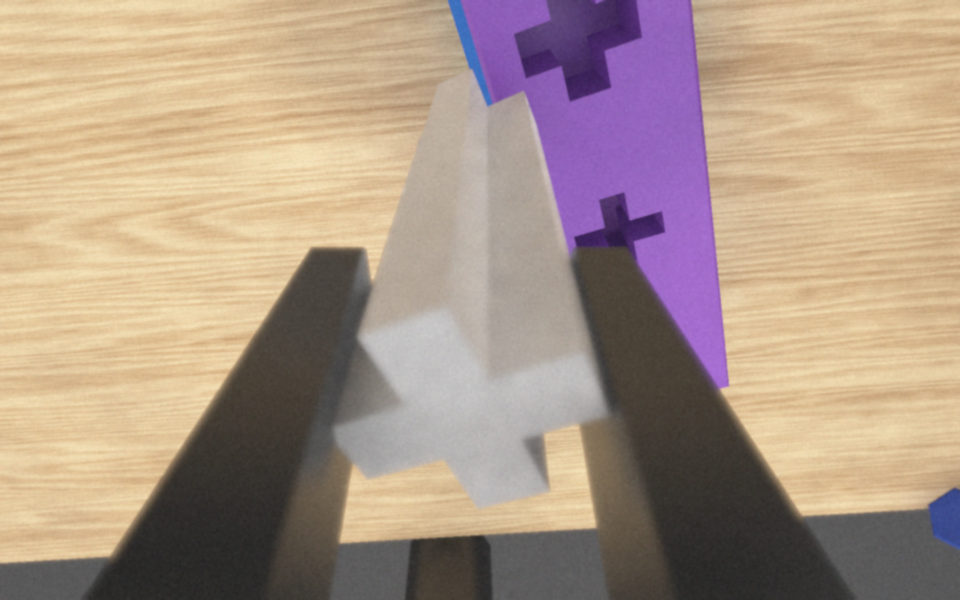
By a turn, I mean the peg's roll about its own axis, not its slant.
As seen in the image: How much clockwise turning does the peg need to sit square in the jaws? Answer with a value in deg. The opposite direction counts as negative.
24
